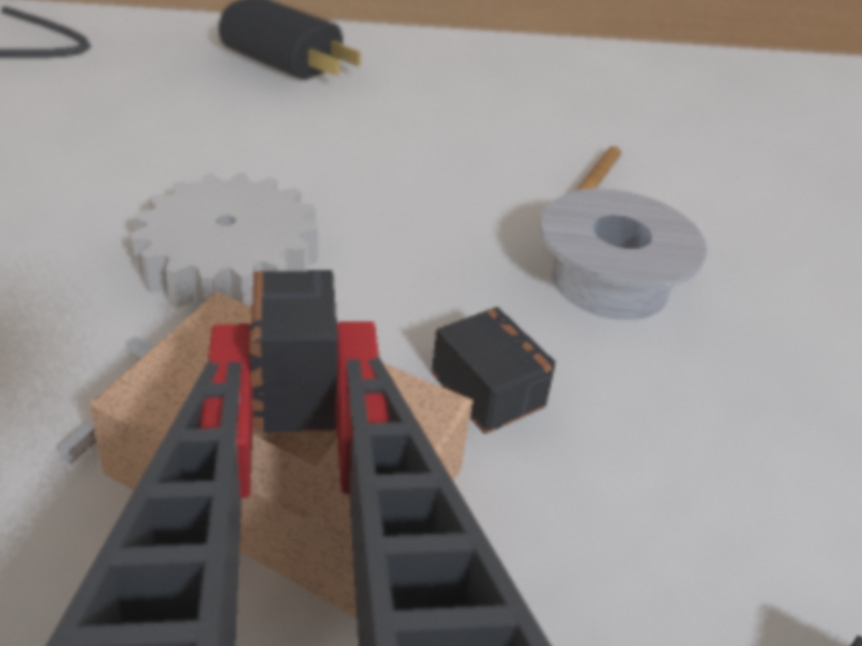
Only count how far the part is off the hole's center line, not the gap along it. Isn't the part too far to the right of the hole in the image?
No
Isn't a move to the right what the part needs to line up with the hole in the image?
Yes
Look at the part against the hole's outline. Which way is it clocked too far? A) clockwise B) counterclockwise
B
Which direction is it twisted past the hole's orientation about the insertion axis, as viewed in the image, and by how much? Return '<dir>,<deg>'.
counterclockwise,34
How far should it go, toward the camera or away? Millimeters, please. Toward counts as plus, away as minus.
-4 mm
